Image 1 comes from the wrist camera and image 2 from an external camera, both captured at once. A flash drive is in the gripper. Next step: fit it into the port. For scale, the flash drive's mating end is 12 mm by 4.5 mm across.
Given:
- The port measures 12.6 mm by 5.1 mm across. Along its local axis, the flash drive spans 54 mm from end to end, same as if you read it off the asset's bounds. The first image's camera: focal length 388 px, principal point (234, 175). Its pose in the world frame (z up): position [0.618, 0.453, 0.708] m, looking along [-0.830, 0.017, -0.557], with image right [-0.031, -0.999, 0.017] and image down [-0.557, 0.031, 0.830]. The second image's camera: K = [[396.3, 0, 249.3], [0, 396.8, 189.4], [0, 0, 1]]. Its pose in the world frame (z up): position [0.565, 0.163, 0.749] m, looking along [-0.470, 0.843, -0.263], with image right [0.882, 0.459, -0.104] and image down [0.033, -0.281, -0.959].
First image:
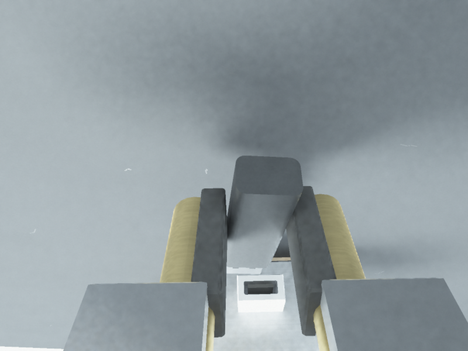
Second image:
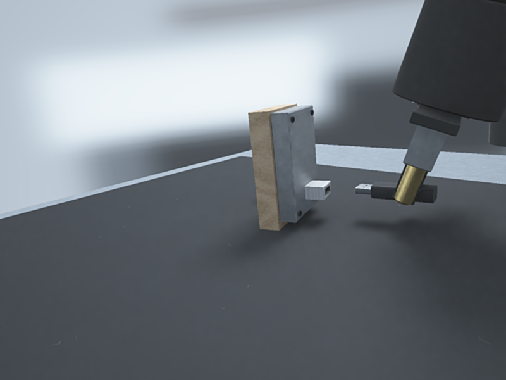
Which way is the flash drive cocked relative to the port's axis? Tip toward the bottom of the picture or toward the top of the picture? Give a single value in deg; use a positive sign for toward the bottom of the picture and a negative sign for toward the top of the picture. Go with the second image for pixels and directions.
-2

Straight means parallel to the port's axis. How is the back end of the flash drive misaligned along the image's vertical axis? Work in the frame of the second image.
Tilted down

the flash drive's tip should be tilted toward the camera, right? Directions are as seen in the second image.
yes

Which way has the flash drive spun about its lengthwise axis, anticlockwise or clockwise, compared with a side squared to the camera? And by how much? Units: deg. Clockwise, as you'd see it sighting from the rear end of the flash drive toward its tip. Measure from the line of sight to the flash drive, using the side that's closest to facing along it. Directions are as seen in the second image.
Hard to tell from this view: probably between 3 deg clockwise and 27 deg anticlockwise. I'd look again from closer, or from another side.

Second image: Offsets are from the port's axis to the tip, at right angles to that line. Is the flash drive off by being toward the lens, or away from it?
Away from the lens, 6.4 mm.

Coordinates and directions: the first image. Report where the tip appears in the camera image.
(242, 267)

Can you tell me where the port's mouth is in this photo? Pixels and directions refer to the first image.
(260, 287)

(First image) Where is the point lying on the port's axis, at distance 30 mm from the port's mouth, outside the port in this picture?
(263, 256)

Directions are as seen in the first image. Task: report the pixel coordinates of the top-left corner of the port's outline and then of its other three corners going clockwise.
(243, 281), (277, 280), (278, 293), (244, 294)

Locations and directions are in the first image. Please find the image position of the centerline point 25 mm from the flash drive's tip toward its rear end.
(251, 234)

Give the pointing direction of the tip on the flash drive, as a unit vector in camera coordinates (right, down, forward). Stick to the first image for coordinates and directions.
[-0.09, 0.56, 0.82]

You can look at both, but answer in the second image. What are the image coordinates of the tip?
(357, 188)

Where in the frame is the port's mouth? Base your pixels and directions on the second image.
(327, 190)

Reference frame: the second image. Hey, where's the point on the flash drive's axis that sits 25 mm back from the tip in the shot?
(391, 191)

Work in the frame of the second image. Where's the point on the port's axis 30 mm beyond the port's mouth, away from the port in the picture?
(367, 191)

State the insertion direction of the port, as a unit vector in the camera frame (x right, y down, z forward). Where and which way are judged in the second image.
[-0.88, -0.03, 0.47]

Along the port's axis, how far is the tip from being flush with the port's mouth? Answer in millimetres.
21.5 mm

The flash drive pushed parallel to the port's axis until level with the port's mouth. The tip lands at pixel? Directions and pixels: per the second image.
(330, 187)

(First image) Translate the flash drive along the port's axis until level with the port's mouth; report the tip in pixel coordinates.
(242, 288)

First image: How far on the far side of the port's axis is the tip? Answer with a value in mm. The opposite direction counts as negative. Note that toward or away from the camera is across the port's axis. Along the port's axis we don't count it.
-0.5
